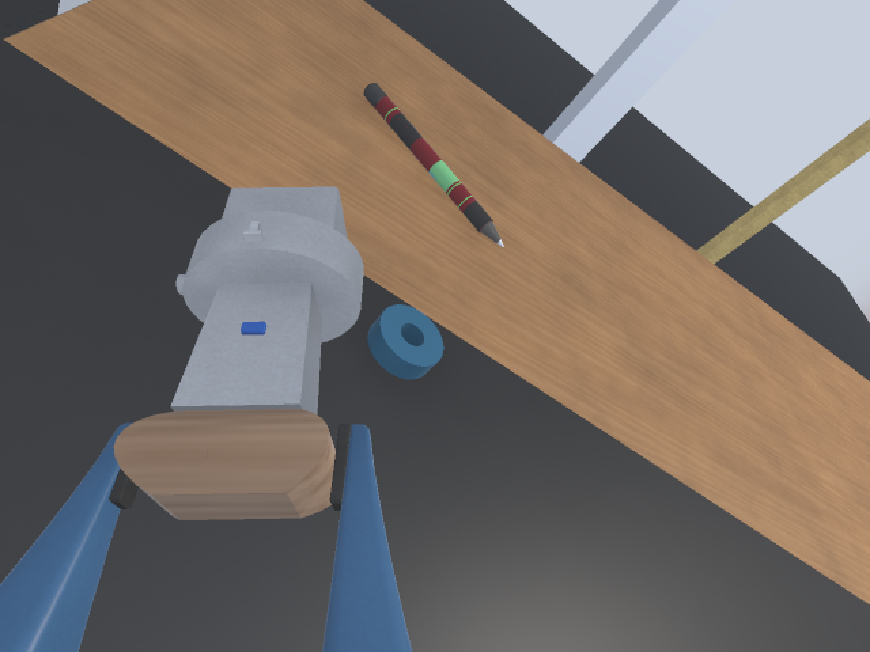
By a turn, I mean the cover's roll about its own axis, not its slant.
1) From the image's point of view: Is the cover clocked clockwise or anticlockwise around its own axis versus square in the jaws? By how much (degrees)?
0°
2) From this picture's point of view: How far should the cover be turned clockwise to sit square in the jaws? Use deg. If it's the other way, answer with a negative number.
0
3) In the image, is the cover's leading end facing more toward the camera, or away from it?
Away
